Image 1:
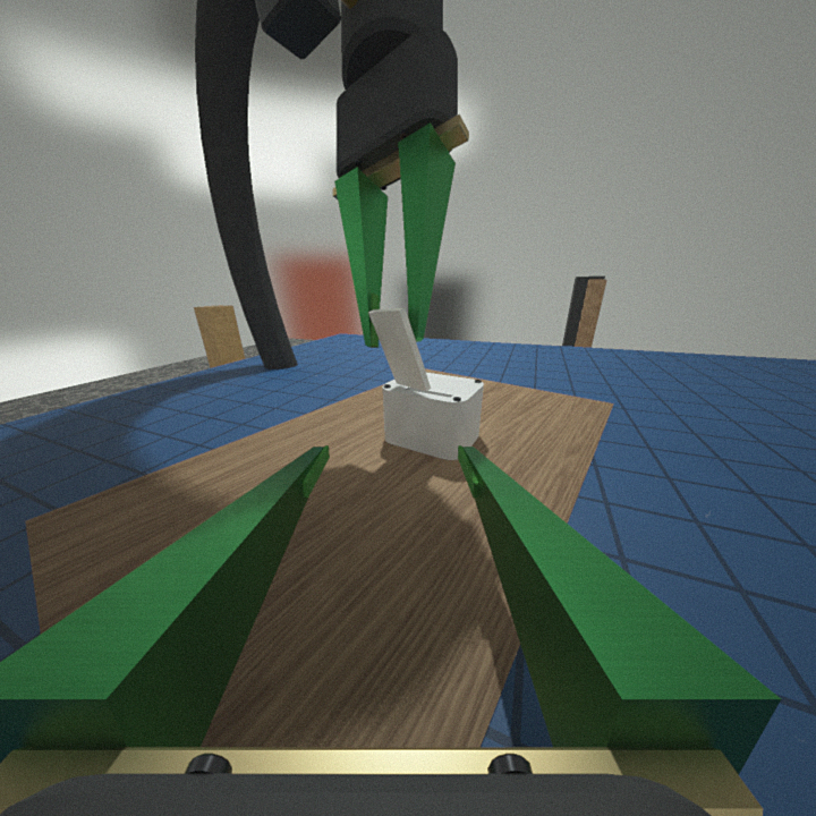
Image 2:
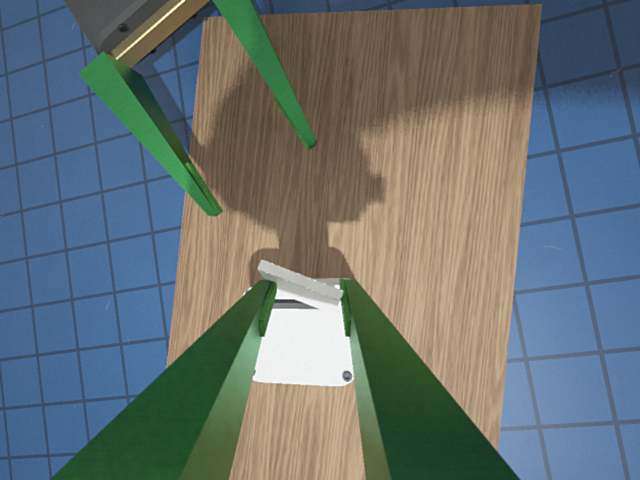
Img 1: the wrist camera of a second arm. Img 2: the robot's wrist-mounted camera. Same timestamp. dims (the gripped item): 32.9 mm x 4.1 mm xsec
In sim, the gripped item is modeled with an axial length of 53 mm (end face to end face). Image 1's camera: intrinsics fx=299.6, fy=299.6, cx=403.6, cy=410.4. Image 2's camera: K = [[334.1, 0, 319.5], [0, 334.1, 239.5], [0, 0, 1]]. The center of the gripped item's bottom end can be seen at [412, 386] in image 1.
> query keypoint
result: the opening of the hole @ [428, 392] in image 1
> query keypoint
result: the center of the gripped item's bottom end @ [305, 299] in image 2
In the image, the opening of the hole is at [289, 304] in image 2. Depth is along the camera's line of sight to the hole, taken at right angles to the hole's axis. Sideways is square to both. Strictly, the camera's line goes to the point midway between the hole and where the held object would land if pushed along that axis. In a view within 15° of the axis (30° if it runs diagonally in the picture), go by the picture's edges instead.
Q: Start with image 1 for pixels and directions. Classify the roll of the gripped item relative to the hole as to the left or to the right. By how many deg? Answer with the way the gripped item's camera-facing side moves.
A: Left, 21°
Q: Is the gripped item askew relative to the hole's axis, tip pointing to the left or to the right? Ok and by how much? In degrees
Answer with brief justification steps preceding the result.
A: Tip at [412, 386]
50 mm back along its center line: [387, 314]
If it were straight, that would be at [412, 308]
The difference has a component of 24.9 px to the left
At about 1.65 px/mm, that's 24.9 / 1.65 = 15.1 mm
Its rear end leans asin(15.1 / 50) = 18° that way, so its tip points to the right
So: Right, 18°
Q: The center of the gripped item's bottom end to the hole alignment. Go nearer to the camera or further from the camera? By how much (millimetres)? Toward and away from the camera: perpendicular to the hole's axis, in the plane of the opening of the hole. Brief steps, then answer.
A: Image 1: tip at [412, 386], hole at [428, 392]
Image 2: tip at [305, 299], hole at [289, 304]
Let g be the gap along the axis, d the offset away from image 1's camera, and s the offset to the right in image 1
s ≈ -10.5 mm
In image 1 it looks 3.9 mm out along the axis: 0.94 g + 0.34 d + 0.01 s = 3.9
In image 2 it looks 1.9 mm across the axis (down is positive): 1.0 d = 1.9
Solving: g = 3.6 mm, d = 1.9 mm
So: Nearer, 1.9 mm
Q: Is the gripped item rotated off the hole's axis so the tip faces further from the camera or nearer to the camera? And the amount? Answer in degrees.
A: Further, 9°
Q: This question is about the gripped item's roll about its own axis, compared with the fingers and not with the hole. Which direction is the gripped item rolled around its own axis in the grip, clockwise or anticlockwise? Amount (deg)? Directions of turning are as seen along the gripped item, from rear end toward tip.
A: Clockwise, 21°
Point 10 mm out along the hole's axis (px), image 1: [428, 377]
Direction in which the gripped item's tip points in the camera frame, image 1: [0.32, 0.81, 0.49]
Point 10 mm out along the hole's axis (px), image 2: [283, 307]
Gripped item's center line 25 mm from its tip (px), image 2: [303, 291]
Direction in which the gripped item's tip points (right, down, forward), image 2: [0.00, 0.30, 0.95]
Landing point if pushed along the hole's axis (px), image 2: [307, 298]
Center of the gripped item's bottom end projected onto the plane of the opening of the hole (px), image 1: [412, 391]
